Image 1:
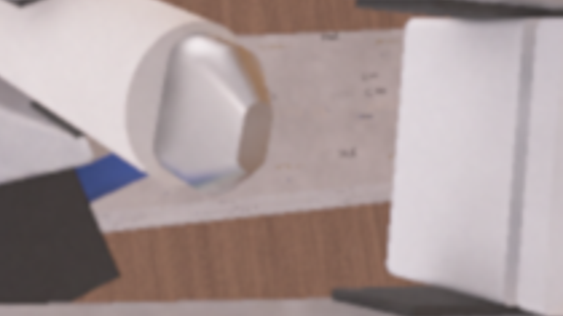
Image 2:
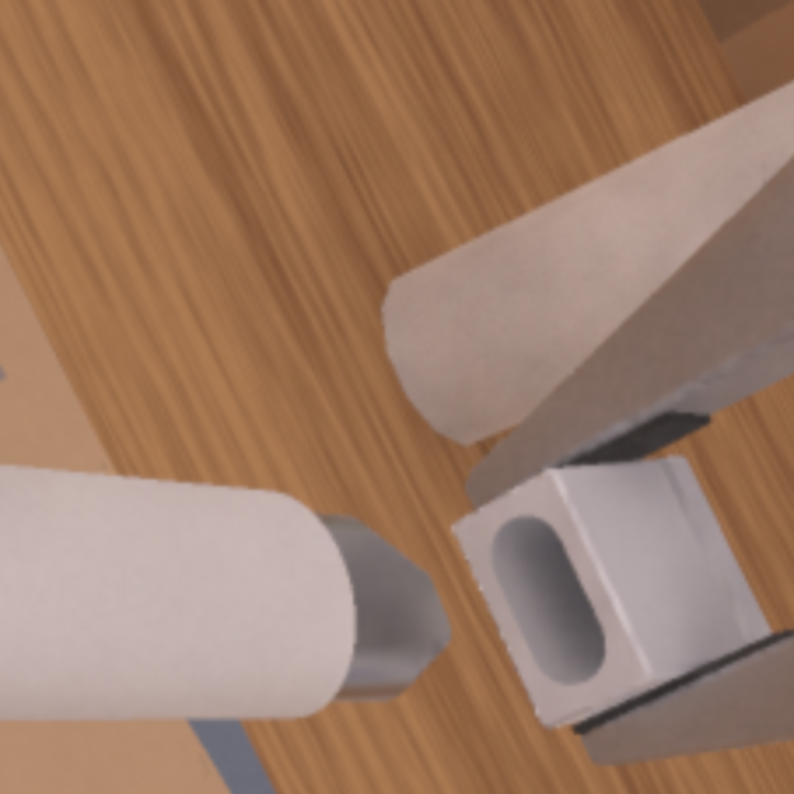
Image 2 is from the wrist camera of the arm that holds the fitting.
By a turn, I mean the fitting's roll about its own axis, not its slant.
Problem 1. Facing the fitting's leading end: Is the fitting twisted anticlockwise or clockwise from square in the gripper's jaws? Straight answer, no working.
clockwise
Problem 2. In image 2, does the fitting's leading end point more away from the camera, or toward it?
away
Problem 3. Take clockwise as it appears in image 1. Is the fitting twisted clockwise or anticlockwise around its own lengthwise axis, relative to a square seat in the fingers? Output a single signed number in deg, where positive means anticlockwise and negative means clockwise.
-31.3
